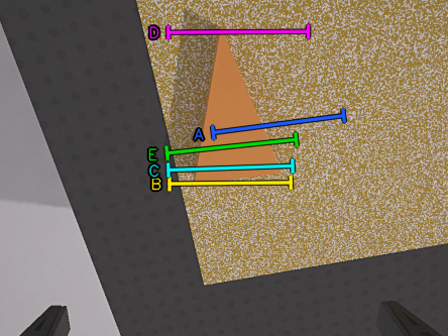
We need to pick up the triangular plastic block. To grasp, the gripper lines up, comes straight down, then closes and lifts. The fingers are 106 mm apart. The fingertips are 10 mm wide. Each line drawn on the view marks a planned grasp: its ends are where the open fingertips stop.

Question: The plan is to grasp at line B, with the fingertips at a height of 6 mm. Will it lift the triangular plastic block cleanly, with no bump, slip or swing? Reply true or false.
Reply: false
